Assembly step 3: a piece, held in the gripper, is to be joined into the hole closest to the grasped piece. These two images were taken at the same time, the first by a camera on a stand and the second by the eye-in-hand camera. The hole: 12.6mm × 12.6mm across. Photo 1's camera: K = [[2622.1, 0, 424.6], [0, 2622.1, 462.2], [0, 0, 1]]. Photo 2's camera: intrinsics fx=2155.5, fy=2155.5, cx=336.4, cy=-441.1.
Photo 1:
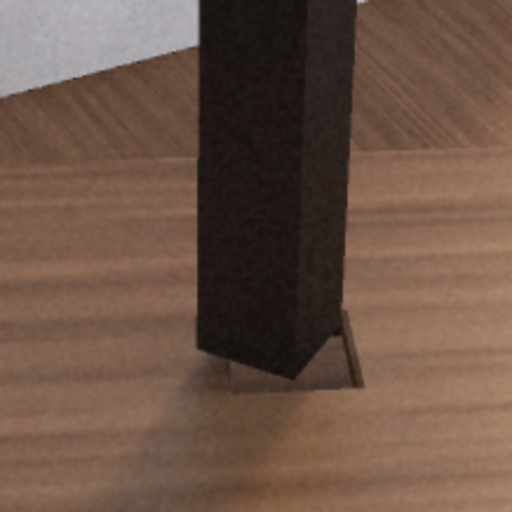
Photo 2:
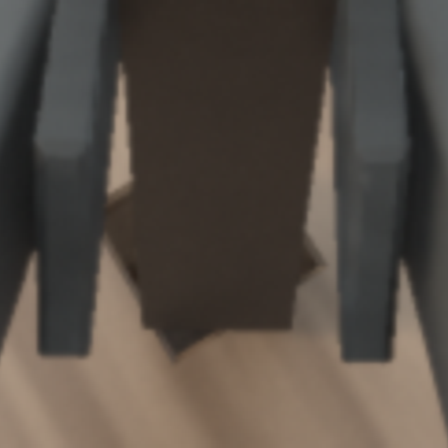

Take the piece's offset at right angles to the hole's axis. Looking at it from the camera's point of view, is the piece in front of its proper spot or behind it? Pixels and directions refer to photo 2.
front
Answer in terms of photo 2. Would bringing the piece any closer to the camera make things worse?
Yes
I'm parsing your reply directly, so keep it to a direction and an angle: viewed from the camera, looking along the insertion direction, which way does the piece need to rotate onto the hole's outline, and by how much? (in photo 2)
counterclockwise 33°
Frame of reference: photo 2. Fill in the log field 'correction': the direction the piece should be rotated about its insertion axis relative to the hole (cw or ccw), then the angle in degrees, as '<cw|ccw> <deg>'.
ccw 33
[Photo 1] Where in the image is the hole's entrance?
(290, 351)
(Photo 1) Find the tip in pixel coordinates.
(269, 340)
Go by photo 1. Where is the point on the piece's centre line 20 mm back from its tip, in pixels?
(274, 175)
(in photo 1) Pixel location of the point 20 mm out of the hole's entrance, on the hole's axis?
(295, 187)
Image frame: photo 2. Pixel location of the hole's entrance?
(205, 237)
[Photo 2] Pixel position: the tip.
(219, 256)
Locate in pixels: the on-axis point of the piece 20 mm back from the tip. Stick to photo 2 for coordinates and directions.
(222, 171)
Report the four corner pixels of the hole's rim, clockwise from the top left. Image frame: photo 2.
(93, 211), (233, 127), (318, 264), (176, 354)
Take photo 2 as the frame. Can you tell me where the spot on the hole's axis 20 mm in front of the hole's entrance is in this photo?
(206, 151)
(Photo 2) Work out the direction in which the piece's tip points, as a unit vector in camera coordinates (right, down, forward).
[-0.06, 0.56, 0.83]
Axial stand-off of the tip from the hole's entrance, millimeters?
1.5 mm
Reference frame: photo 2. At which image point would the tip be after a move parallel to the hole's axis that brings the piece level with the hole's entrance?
(218, 262)
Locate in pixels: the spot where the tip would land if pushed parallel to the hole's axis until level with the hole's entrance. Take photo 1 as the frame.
(269, 351)
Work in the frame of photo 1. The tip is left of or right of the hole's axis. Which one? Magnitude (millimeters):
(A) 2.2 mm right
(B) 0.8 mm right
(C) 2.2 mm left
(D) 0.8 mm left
C
